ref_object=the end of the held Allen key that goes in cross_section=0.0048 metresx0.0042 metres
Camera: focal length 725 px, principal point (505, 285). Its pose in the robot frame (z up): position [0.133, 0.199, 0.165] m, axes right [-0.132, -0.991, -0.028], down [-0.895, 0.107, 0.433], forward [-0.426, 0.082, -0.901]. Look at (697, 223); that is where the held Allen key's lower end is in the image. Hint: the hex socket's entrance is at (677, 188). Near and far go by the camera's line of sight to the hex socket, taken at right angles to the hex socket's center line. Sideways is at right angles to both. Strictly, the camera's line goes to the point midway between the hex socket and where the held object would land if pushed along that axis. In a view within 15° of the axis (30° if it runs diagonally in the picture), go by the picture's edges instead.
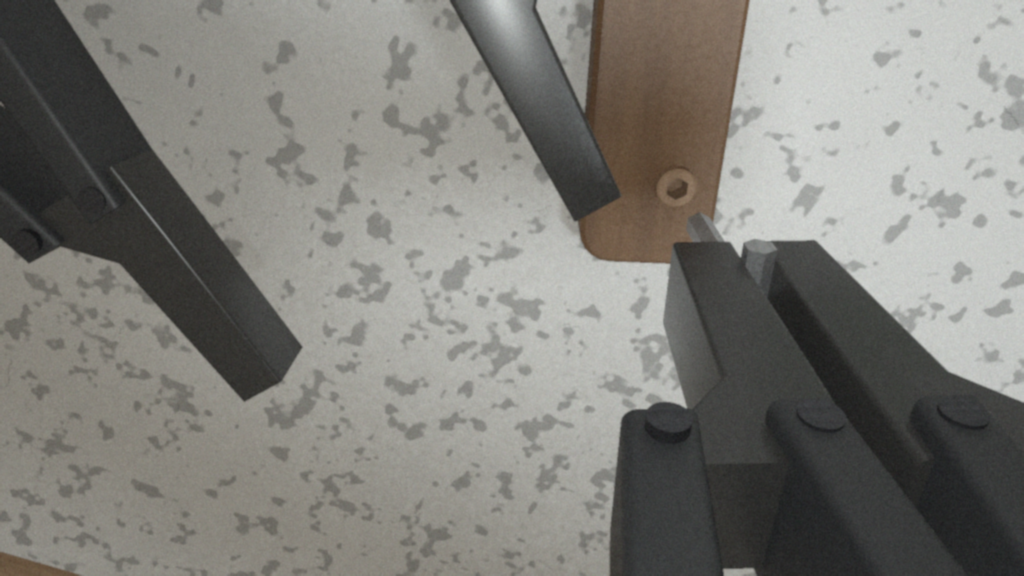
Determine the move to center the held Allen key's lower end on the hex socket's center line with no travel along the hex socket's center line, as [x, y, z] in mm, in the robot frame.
[0.0, 0.0, 0.0]
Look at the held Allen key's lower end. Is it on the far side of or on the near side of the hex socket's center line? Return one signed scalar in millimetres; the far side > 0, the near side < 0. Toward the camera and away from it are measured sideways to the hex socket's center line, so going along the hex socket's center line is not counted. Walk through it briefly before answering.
Leading end at (697, 223), hex socket at (677, 188)
Gap along the axis ≈ 20.6 mm
Pushed straight in, it lands at (677, 188)
Its miss has a component of 0.0 px to the near side
Scale that way ≈ 4.35 px/mm
Offset = 0.0 / 4.35 = 0.0 mm
Answer: 0.0
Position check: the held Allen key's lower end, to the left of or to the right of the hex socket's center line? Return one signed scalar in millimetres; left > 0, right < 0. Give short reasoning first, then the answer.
Leading end at (697, 223), hex socket at (677, 188)
Gap along the axis ≈ 20.6 mm
Pushed straight in, it lands at (677, 188)
Its miss has a component of 0.0 px right
Scale that way ≈ 4.84 px/mm
Offset = 0.0 / 4.84 = 0.0 mm
Answer: 0.0
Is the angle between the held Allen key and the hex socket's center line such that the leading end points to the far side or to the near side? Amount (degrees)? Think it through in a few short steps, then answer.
If it were straight, the held Allen key would be seen about 24° from end-on
It's seen about 30° from end-on
Its rear end leans 30 - 24 = 6° to the far side, so its leading end points to the near side
Answer: 6° to the near side
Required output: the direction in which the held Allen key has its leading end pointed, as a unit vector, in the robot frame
[0.09, 0.04, -1.00]
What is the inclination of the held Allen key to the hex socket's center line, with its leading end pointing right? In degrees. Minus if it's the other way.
0
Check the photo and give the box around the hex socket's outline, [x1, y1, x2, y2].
[666, 178, 688, 199]
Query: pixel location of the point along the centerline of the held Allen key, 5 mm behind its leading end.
(704, 234)
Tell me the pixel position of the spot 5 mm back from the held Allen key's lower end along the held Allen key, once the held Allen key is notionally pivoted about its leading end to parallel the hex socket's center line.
(703, 232)
